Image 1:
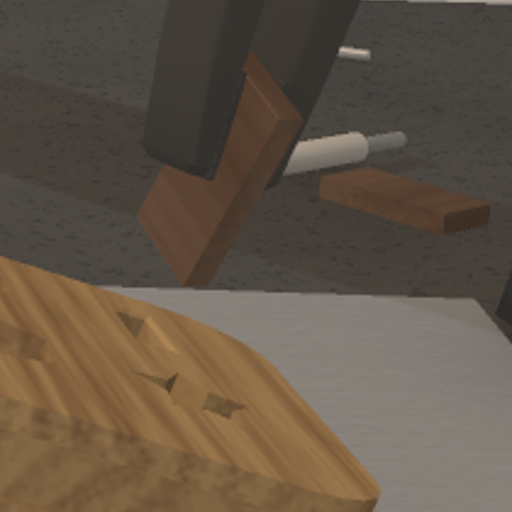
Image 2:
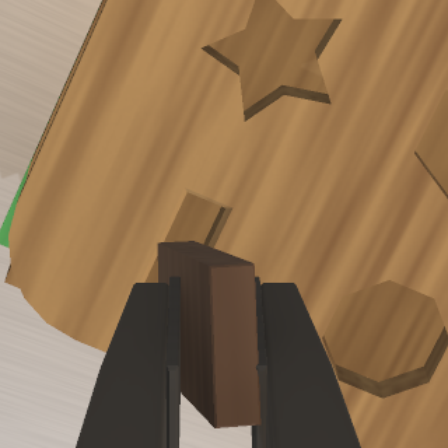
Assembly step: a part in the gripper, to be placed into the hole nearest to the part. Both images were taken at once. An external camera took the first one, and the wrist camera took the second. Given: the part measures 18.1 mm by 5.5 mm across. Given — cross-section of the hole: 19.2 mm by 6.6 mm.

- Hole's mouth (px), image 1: (142, 327)
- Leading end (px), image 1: (170, 251)
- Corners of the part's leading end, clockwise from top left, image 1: (135, 217), (159, 216), (207, 286), (182, 287)
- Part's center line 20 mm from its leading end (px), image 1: (218, 167)
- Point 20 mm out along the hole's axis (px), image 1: (183, 224)
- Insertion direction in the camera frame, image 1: [-0.34, 0.93, 0.16]
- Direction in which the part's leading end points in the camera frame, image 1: [-0.34, 0.77, 0.54]
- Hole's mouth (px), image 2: (181, 255)
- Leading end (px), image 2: (177, 305)
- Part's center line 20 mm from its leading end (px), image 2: (203, 323)
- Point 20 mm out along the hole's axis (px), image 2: (179, 318)
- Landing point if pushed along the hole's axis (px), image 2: (178, 260)
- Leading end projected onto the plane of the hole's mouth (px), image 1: (141, 325)

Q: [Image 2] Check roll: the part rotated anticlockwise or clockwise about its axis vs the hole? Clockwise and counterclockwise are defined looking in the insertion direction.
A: Anticlockwise

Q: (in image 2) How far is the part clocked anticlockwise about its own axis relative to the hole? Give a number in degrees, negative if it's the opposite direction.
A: 24

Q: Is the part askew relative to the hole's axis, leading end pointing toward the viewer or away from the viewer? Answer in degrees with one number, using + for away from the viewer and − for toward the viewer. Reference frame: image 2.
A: 21

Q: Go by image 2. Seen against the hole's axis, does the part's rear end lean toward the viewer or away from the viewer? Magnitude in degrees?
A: 21 deg toward

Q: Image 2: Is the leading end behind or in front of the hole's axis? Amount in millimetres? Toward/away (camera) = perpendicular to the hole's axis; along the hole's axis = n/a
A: 1 mm behind

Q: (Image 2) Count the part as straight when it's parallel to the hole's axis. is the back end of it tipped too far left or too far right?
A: right

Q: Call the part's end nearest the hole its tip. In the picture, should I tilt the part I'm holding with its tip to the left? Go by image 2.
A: No
